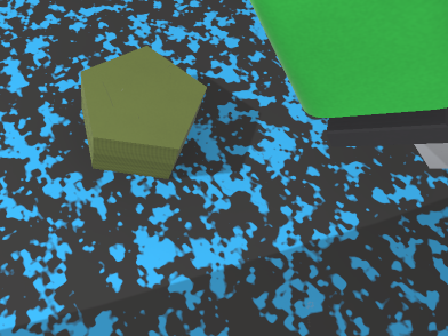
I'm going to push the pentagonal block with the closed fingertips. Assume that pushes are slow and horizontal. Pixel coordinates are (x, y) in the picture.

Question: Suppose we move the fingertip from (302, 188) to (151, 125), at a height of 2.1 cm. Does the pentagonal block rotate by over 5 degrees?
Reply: Yes.
